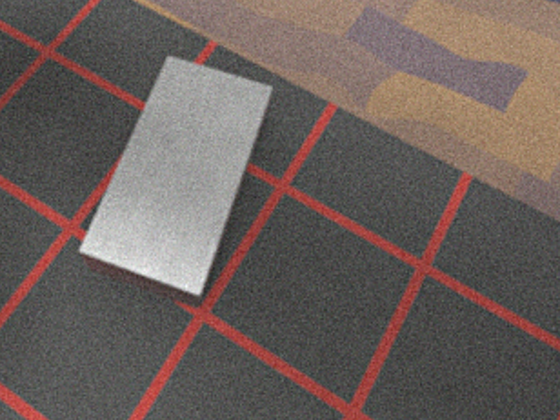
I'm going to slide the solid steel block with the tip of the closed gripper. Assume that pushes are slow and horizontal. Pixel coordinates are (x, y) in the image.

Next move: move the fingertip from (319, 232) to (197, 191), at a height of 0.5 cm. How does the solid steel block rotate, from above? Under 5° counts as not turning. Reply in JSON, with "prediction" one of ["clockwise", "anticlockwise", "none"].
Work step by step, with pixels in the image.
In the image, it goes mostly left.
The center of mass is at (182, 176). Projected to the push's height, it's at (182, 183).
The push's line passes through the center of mass.
Pushing left, through the center of mass, slides it with almost no turn.
Answer: {"prediction": "none"}
